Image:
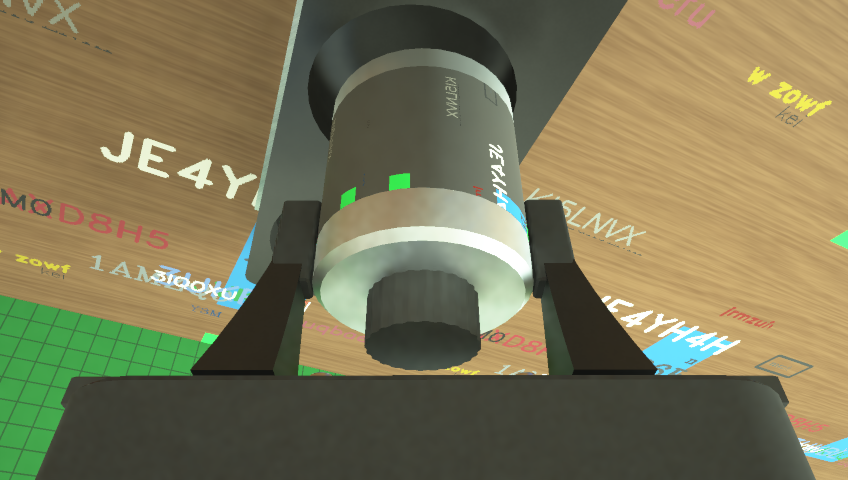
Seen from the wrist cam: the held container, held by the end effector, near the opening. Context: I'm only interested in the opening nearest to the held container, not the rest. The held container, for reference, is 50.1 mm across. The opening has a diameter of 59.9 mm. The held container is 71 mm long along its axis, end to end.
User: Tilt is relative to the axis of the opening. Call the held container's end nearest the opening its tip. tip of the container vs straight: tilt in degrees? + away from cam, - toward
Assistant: -4°
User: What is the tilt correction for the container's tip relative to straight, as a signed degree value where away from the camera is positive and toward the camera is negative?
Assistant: +4°
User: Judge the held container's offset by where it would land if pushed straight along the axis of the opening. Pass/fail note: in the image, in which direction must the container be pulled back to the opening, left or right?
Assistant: Left
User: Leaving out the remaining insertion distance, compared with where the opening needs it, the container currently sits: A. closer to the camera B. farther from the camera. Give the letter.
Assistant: B
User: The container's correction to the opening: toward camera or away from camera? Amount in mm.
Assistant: Toward camera, 1 mm.
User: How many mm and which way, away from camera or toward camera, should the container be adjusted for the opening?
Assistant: 1 mm toward the camera.
